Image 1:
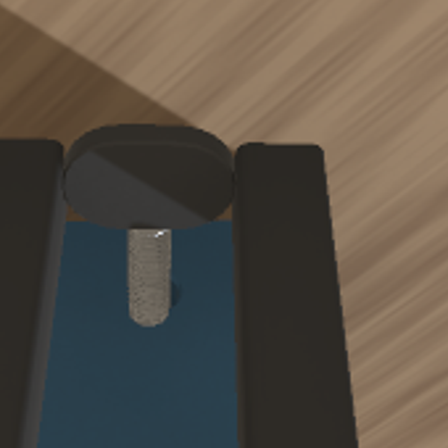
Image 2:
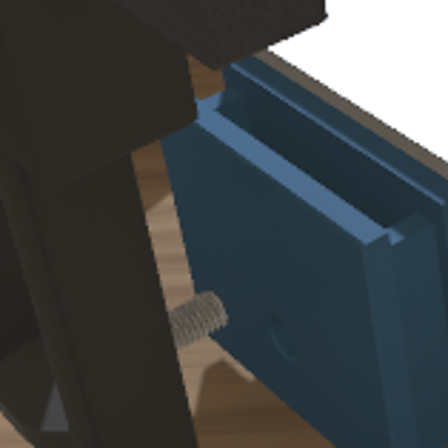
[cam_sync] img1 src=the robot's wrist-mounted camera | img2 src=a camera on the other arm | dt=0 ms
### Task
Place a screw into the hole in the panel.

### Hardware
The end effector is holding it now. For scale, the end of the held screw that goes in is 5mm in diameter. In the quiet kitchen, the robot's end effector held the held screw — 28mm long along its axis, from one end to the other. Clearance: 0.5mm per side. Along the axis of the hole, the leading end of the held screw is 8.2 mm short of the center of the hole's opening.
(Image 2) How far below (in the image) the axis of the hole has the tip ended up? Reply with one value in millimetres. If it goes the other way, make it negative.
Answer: -7.1

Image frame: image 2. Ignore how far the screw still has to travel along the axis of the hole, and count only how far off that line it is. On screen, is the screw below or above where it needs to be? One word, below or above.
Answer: above

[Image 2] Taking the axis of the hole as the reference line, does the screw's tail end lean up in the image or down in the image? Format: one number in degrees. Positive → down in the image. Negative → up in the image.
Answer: 1

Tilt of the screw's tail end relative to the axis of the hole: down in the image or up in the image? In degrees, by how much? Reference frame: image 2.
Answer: down, 1 deg

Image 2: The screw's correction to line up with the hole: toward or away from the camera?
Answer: Away

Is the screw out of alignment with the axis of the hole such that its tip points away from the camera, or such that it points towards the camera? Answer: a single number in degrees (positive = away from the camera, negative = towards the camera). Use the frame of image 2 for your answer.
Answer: -1

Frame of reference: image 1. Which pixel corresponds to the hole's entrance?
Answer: x=156, y=291

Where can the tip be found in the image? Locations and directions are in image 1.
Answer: x=149, y=311

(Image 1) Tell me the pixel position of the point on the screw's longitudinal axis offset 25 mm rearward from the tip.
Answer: x=149, y=157

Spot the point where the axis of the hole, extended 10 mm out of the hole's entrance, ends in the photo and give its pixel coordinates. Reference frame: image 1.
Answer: x=157, y=239

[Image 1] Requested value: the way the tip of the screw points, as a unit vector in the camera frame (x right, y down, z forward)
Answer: [-0.09, 0.79, 0.61]

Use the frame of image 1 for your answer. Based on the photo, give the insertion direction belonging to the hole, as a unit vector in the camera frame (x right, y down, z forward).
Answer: [-0.09, 0.78, 0.62]

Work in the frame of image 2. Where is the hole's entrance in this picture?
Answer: x=281, y=338

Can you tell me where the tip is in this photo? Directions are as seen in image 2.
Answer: x=217, y=307

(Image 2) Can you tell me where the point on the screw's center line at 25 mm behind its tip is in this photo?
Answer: x=36, y=404

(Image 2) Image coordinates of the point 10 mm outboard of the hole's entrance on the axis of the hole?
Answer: x=215, y=373

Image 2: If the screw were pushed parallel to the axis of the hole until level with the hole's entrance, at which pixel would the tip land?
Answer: x=273, y=278

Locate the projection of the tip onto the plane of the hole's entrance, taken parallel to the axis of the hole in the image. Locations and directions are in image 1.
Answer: x=149, y=353

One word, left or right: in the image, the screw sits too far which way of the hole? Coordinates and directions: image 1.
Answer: left

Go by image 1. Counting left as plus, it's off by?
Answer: 0.9 mm
